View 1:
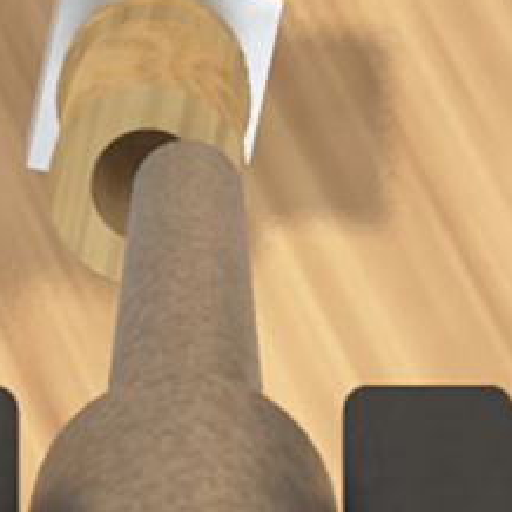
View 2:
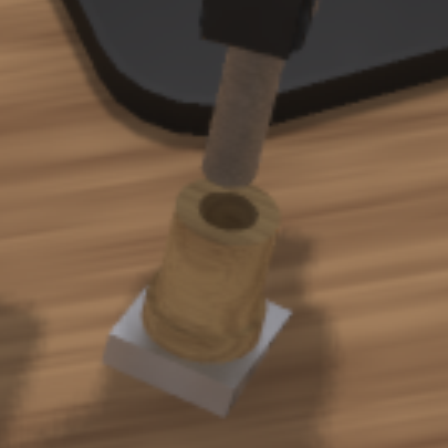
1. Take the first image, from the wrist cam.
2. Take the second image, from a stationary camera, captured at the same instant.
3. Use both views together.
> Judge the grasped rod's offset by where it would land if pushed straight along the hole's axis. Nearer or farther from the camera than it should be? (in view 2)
farther
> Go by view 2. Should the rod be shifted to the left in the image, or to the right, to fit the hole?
It should be shifted to the right.
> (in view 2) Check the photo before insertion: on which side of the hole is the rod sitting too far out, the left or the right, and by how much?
The left, 2 mm
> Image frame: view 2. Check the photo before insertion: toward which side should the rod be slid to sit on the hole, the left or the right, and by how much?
The right, 2 mm
